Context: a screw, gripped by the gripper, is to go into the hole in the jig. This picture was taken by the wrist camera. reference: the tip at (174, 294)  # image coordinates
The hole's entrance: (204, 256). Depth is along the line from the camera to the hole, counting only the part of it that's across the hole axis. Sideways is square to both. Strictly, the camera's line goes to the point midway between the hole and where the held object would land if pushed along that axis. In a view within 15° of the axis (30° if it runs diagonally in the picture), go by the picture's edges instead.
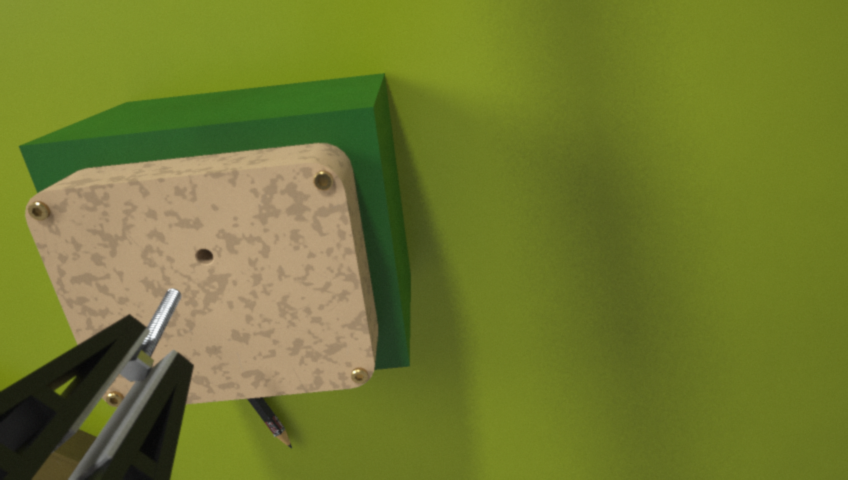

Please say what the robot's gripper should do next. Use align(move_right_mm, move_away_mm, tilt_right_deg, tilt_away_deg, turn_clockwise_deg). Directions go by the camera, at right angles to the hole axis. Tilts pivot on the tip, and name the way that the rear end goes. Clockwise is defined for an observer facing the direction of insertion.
align(0.3, 2.5, -6, -1, 0)
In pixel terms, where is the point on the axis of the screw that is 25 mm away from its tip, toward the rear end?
(141, 356)
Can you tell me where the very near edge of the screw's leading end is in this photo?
(178, 289)
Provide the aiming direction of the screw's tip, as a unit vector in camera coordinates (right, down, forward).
[-0.09, -0.47, 0.88]
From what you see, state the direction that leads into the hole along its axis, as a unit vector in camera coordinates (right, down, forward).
[-0.01, -0.40, 0.91]
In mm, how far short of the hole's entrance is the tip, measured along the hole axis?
27.0 mm
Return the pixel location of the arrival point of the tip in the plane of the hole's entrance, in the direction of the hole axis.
(208, 250)
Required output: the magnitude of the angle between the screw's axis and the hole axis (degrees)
5.9°
